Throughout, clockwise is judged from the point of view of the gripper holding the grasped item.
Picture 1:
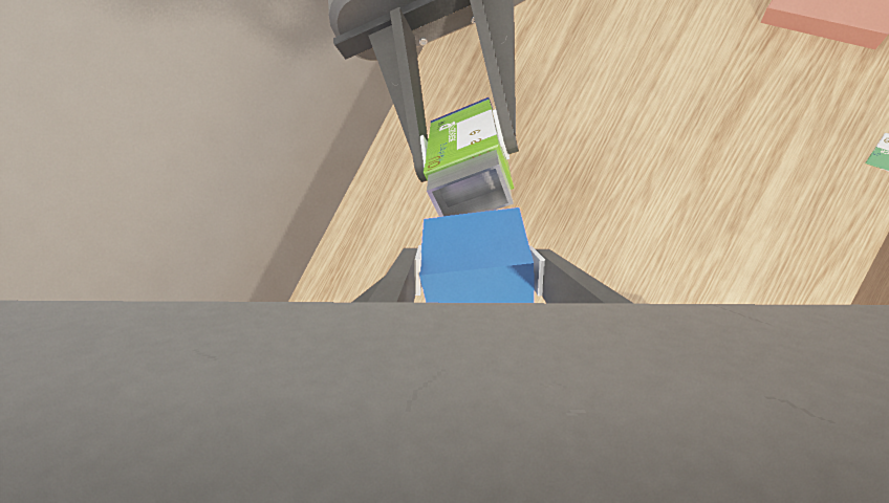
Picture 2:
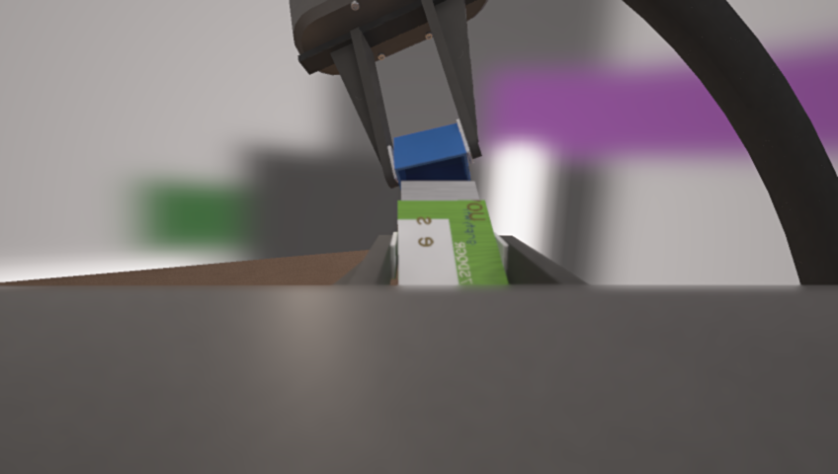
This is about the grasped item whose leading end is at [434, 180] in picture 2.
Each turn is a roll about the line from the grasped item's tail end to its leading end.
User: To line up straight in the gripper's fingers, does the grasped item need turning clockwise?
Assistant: yes
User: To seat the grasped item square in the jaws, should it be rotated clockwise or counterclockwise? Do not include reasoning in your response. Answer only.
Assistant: clockwise
